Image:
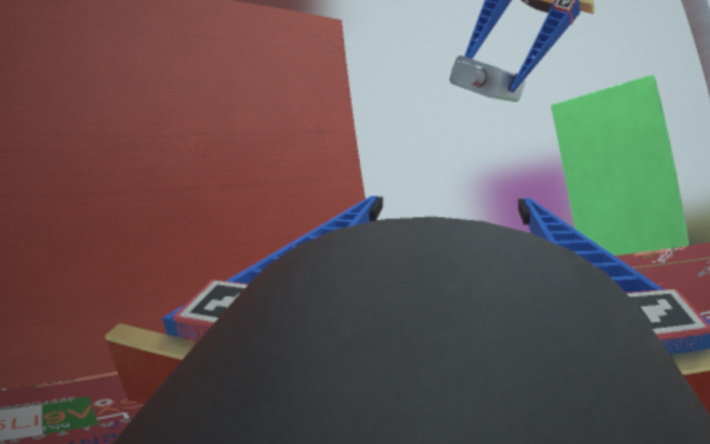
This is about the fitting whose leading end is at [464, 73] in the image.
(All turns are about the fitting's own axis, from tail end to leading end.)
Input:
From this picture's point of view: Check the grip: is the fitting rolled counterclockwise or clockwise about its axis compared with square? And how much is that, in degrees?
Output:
0°

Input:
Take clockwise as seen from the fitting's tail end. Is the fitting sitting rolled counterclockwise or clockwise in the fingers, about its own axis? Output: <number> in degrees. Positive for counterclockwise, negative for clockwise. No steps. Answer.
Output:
0

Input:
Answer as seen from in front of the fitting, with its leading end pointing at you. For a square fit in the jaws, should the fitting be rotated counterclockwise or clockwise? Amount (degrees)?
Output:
0°
